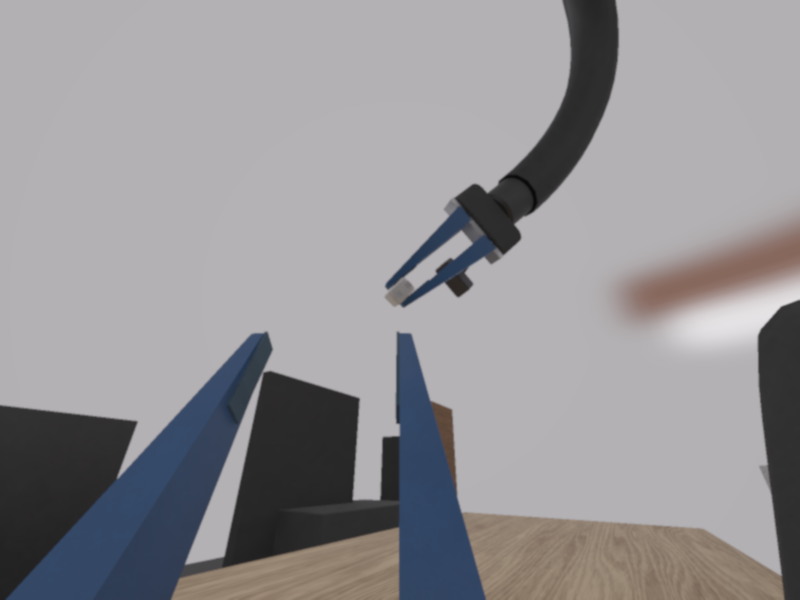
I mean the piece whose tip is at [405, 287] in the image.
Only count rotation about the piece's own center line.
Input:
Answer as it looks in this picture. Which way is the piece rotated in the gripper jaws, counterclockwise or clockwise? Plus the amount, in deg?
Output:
counterclockwise, 5°

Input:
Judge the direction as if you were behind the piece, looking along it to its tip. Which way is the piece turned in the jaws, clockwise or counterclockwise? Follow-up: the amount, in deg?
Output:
clockwise, 5°
